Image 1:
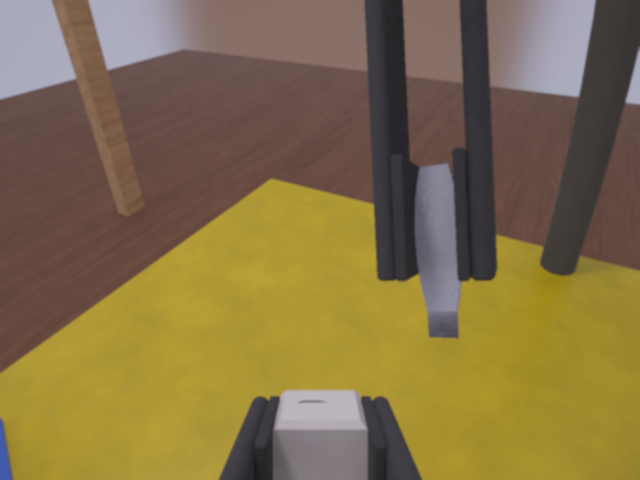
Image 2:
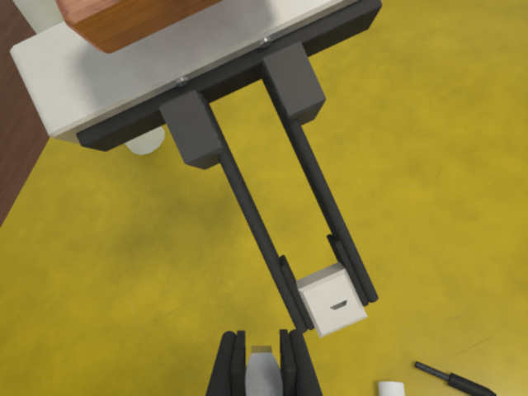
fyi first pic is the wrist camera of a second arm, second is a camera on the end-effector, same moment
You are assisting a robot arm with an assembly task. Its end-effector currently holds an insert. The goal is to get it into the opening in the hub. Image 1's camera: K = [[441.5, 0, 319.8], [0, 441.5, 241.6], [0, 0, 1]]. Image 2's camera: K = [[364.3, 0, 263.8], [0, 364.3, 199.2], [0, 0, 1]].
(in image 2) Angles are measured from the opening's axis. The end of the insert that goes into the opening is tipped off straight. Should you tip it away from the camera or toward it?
away
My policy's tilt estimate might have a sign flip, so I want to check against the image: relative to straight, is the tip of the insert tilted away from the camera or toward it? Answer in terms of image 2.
The tip is tilted toward the camera.
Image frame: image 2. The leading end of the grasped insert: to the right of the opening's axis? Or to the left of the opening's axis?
Left
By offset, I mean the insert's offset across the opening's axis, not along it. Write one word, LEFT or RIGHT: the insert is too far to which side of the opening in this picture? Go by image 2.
LEFT
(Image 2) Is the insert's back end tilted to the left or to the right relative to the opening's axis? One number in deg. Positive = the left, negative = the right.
-3
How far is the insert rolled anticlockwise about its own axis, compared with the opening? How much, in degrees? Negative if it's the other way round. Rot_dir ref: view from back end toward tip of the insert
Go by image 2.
-25
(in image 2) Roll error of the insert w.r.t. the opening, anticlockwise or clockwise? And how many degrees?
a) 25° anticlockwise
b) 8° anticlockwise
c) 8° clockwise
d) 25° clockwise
d
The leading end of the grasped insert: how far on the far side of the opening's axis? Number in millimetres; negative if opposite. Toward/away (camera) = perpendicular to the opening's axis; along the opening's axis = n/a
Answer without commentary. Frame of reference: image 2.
3.7
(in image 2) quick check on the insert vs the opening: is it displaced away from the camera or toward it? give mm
away from the camera, 3.7 mm
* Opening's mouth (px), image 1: (312, 401)
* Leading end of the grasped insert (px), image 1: (444, 337)
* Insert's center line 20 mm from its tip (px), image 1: (439, 250)
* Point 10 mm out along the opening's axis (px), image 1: (312, 359)
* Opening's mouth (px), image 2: (339, 305)
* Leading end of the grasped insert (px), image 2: (261, 347)
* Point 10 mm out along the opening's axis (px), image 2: (344, 314)
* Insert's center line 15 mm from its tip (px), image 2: (262, 369)
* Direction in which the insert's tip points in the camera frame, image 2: [-0.03, -0.03, 1.00]
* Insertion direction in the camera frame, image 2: [0.03, -0.01, 1.00]
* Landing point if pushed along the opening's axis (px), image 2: (263, 330)
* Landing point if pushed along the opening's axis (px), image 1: (443, 406)
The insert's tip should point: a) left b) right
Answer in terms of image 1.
a
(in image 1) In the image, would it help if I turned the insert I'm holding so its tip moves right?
No
